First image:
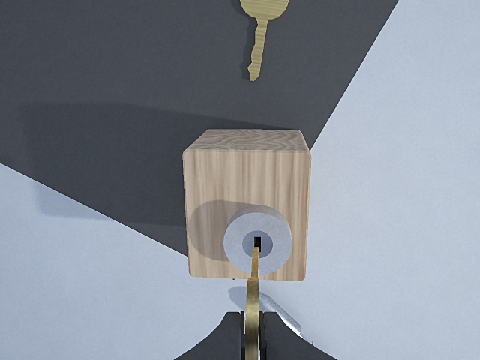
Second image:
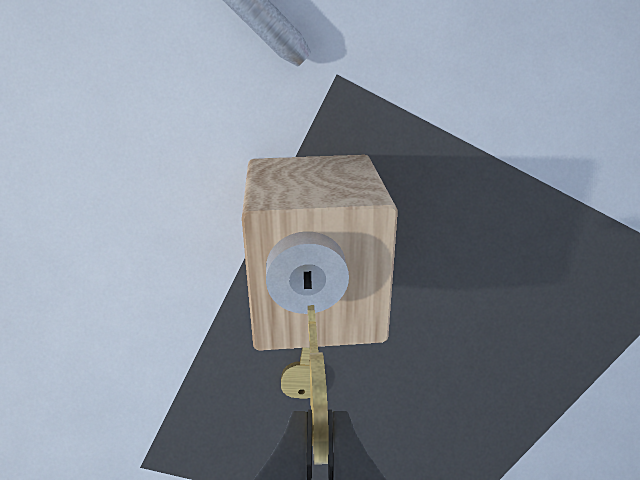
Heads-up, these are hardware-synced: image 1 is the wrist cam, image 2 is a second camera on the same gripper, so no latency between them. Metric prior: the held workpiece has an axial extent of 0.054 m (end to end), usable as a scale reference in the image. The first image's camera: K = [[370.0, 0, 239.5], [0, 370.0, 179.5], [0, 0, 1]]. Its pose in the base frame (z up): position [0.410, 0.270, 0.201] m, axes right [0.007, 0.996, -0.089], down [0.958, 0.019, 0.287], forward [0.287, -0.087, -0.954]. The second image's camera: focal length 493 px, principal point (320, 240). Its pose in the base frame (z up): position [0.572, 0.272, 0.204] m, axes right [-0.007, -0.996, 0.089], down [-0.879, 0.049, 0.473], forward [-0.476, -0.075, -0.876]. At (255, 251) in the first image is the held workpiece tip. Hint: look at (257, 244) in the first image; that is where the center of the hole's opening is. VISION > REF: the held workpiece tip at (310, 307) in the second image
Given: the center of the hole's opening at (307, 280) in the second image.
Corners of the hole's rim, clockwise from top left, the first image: (254, 236), (260, 236), (260, 252), (254, 252)
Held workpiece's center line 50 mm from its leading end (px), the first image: (251, 347)
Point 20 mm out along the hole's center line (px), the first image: (255, 269)
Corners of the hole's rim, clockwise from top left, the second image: (303, 271), (311, 271), (311, 288), (304, 289)
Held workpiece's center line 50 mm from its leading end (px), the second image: (320, 432)
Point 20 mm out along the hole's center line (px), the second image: (312, 315)
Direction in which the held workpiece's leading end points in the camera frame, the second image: [-0.06, -0.46, 0.89]
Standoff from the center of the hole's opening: 0.0117 m
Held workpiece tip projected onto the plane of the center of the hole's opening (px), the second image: (308, 287)
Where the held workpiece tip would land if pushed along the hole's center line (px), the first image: (257, 237)
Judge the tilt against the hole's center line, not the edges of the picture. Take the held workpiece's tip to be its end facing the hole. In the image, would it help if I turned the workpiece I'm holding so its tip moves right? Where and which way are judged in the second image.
No
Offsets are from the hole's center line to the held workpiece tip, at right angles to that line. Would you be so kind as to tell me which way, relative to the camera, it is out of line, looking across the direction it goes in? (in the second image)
Away from the camera
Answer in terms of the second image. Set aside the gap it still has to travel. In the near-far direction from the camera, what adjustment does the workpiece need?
Move it nearer the camera.
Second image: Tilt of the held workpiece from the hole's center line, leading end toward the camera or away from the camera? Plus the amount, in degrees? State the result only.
Away, 1°
